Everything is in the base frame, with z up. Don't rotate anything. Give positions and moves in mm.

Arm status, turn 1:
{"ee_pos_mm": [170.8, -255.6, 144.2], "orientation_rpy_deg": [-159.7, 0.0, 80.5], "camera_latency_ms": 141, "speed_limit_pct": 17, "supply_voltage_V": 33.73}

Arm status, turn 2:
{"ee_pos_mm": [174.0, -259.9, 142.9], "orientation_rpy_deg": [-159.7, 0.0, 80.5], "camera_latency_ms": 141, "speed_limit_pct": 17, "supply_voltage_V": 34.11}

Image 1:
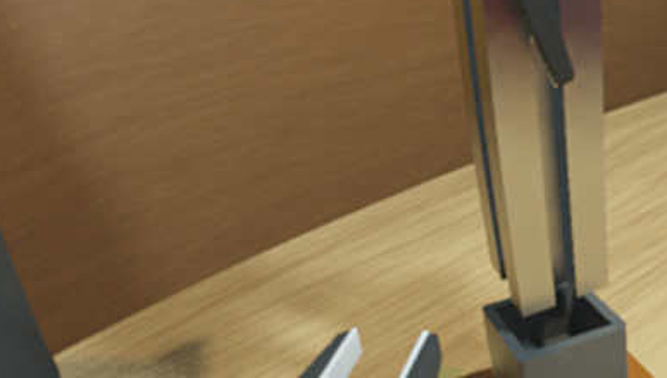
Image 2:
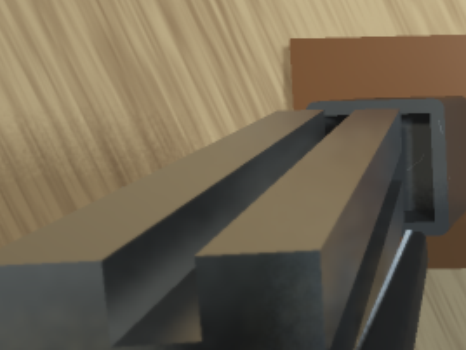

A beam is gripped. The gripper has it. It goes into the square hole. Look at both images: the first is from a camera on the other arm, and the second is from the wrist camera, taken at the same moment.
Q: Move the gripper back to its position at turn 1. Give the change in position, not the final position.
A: [-3.2, 4.3, 1.3]
